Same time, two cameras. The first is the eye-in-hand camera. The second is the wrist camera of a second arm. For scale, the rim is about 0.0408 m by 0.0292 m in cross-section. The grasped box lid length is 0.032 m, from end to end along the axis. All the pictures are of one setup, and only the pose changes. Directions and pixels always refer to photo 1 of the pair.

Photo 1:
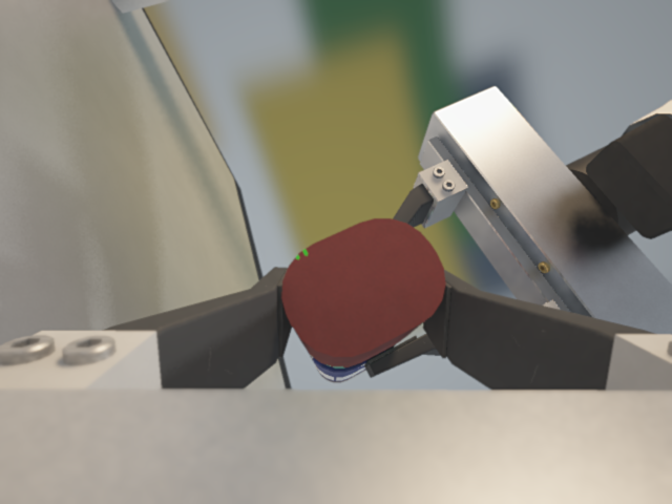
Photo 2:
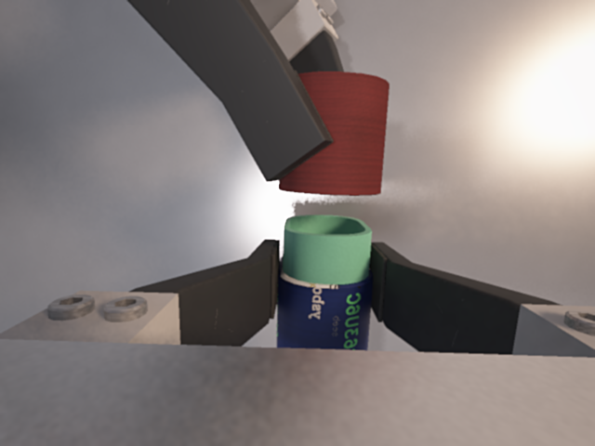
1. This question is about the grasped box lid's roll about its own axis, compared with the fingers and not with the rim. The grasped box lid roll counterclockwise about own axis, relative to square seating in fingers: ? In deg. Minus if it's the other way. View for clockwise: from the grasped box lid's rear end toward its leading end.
27

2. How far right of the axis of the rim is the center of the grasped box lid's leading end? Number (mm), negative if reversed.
0.0

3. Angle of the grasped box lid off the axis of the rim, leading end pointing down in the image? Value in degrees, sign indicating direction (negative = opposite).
0

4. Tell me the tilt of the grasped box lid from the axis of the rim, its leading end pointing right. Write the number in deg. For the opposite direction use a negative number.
0

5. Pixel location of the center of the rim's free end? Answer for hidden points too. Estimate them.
(355, 317)

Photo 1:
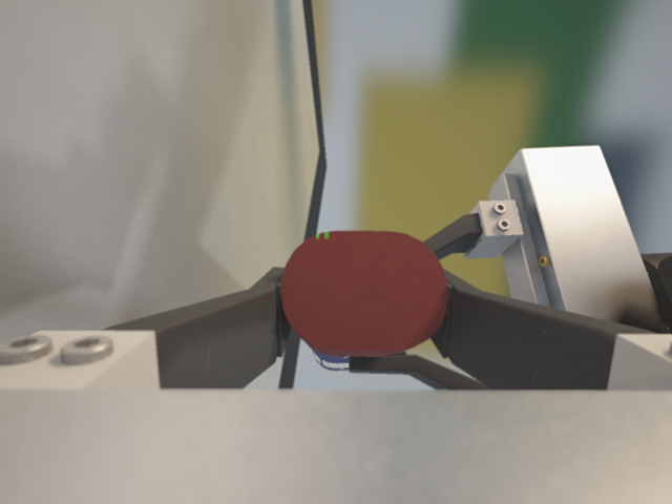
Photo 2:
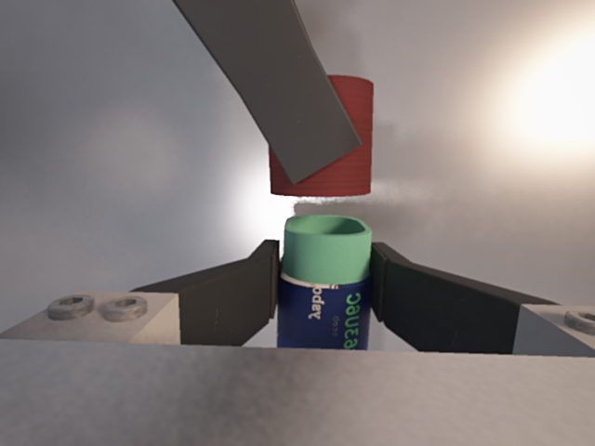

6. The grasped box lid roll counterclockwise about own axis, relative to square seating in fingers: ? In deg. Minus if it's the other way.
0

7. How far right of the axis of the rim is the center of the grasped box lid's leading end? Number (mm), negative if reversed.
-0.5

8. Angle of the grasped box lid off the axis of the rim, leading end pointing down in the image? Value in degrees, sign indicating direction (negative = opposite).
-3

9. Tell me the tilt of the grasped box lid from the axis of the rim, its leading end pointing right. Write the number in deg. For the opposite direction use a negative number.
0

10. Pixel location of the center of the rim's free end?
(355, 308)

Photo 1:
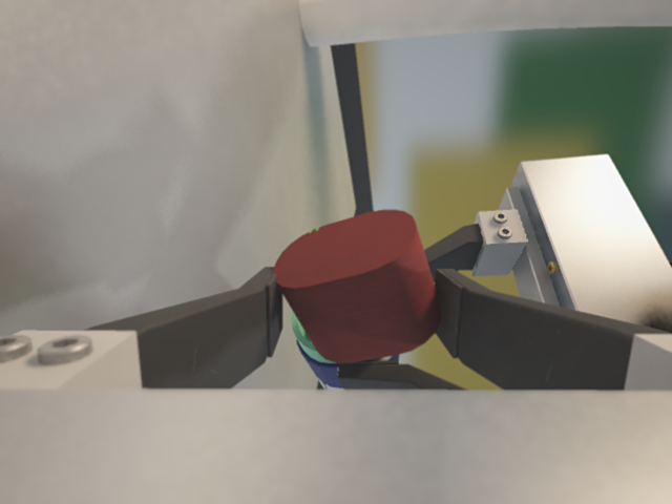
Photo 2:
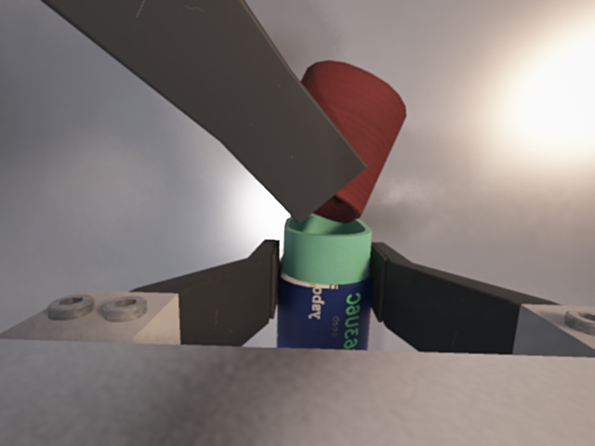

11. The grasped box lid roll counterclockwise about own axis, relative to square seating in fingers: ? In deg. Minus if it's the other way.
-7

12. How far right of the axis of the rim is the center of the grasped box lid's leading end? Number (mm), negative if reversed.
10.4

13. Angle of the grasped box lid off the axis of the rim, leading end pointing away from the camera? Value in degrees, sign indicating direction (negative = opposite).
-26

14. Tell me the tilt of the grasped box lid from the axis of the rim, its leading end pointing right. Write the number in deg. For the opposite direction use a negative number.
13

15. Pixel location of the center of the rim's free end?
(344, 313)

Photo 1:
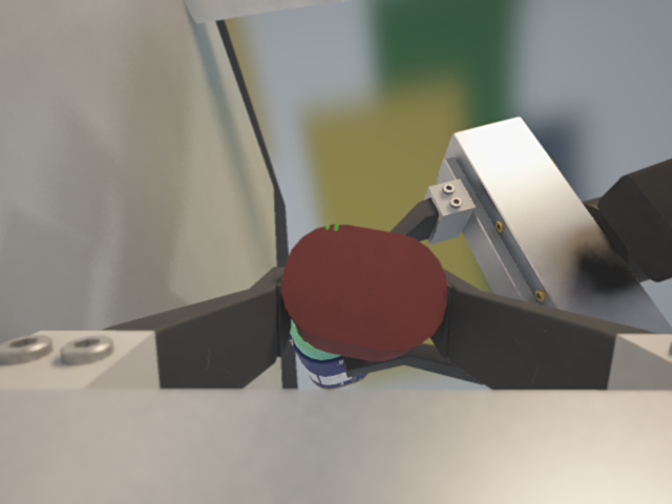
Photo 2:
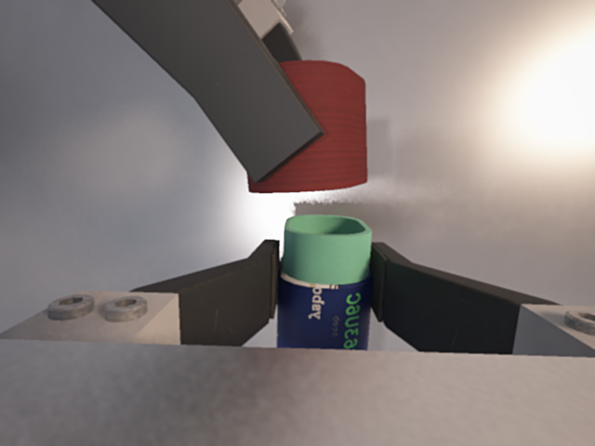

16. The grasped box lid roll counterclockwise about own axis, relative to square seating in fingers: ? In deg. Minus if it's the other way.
-10

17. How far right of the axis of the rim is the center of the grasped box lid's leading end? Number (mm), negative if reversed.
6.9

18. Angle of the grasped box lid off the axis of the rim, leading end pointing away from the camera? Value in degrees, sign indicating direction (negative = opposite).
5

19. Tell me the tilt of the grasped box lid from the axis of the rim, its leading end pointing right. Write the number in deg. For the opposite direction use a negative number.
-2

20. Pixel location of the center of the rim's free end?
(338, 309)

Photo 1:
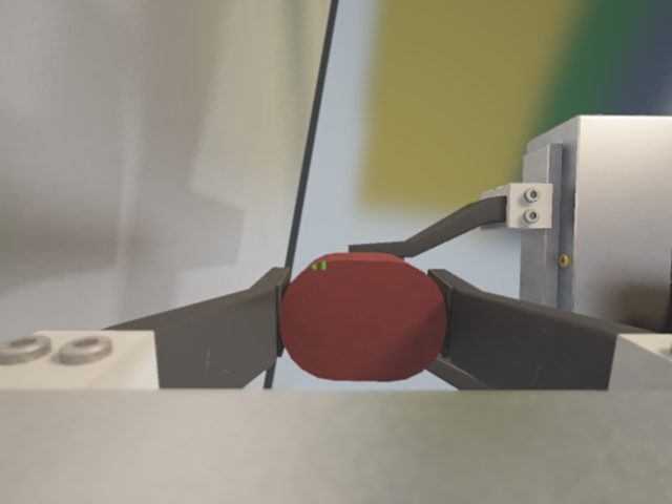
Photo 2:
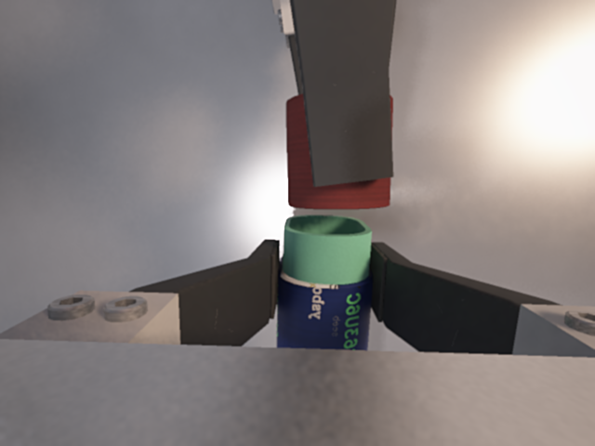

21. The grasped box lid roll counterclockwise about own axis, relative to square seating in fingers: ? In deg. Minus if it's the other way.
0

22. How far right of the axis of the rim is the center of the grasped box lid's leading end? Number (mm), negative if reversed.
0.1

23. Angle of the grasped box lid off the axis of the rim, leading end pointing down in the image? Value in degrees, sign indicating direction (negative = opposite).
-2

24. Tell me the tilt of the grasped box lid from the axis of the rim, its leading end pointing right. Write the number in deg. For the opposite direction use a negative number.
2

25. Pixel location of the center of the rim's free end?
(357, 303)

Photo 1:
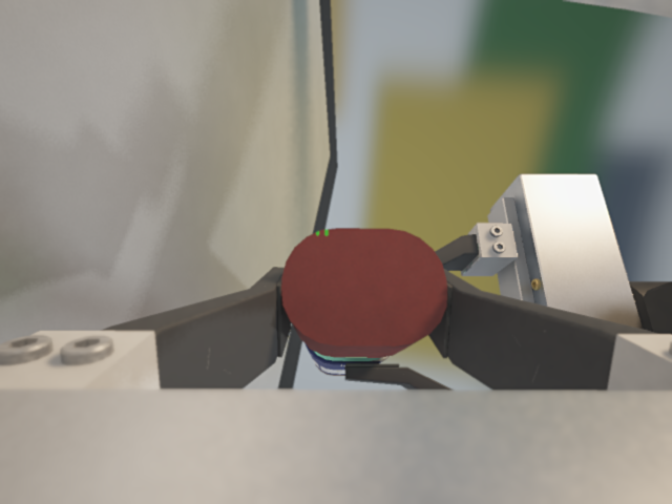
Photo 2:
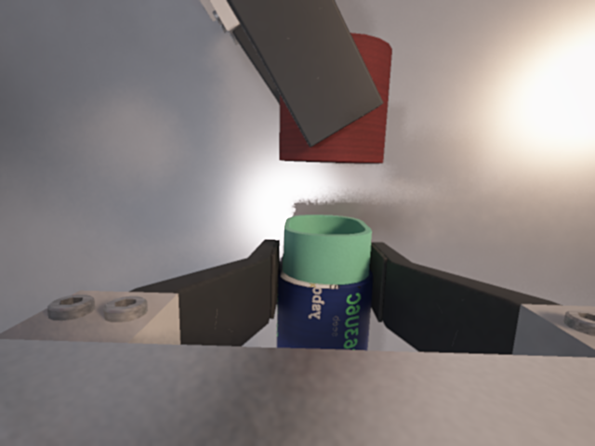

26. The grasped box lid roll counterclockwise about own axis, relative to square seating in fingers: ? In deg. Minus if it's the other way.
0

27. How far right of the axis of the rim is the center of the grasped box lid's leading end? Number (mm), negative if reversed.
0.0

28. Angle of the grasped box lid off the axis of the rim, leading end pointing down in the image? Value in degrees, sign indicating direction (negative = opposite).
0

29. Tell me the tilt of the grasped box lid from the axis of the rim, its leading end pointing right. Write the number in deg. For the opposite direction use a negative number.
0

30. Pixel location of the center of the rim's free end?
(353, 321)
